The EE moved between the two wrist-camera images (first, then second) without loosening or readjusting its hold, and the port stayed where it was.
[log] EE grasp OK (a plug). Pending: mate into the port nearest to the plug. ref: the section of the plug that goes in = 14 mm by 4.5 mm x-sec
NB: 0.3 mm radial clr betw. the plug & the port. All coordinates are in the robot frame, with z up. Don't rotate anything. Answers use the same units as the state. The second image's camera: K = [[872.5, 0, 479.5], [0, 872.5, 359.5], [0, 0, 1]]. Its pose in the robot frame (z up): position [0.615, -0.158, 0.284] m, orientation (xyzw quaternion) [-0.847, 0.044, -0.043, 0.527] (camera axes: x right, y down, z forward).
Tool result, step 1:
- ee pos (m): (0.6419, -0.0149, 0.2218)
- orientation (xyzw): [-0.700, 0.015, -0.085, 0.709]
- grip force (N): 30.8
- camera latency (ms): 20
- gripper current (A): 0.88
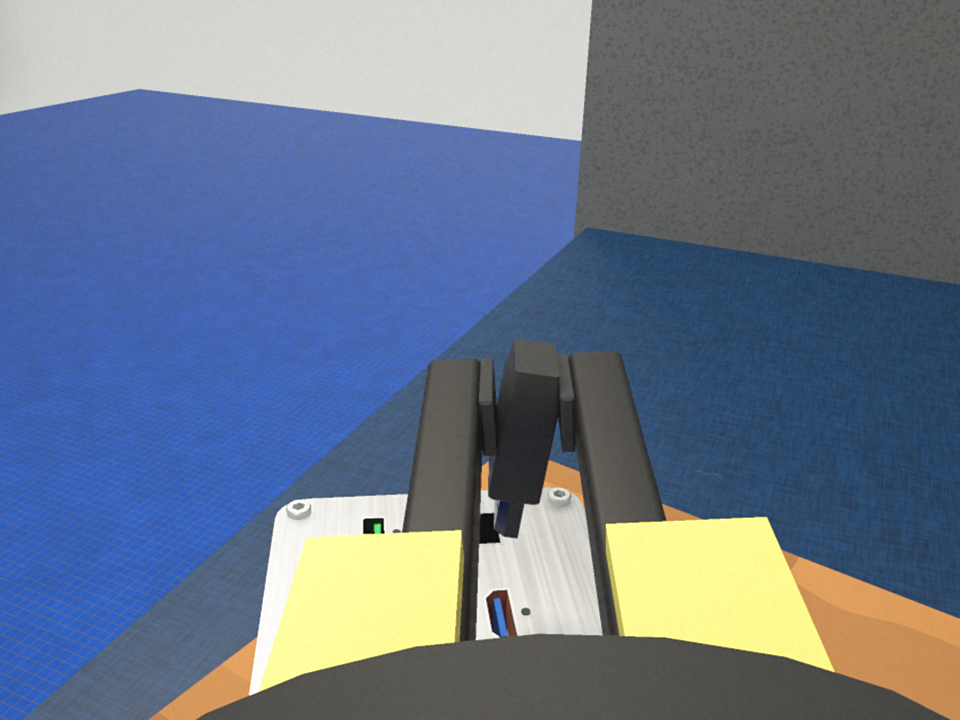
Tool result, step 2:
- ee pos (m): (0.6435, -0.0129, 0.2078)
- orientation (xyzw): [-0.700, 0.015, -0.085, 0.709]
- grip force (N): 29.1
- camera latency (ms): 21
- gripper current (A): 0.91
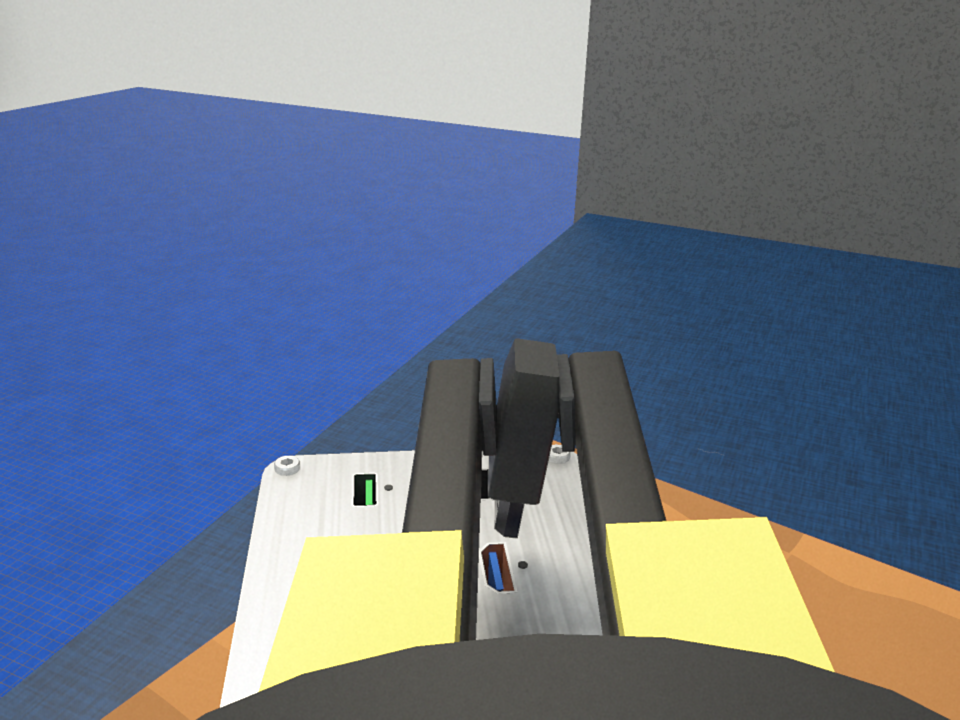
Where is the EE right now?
(0.6435, -0.0129, 0.2078)
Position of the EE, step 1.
(0.6419, -0.0149, 0.2218)
